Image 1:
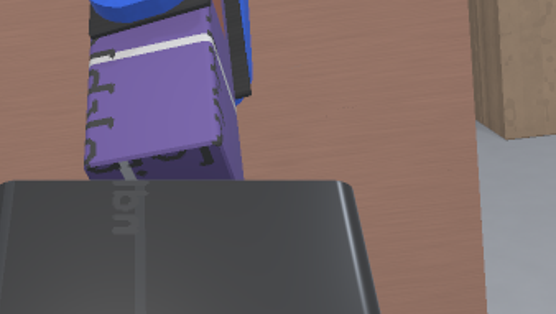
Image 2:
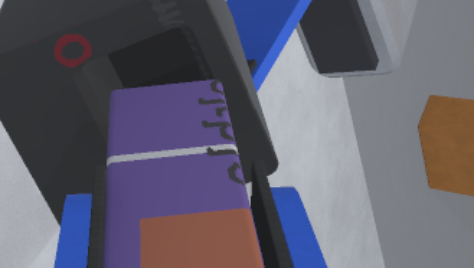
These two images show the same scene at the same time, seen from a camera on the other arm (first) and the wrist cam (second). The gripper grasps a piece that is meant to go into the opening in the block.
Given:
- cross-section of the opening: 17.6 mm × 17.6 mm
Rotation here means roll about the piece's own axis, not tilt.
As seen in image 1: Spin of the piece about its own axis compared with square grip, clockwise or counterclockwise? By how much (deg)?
clockwise, 5°
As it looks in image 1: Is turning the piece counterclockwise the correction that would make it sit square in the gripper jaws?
yes
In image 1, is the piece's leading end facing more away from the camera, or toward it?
toward
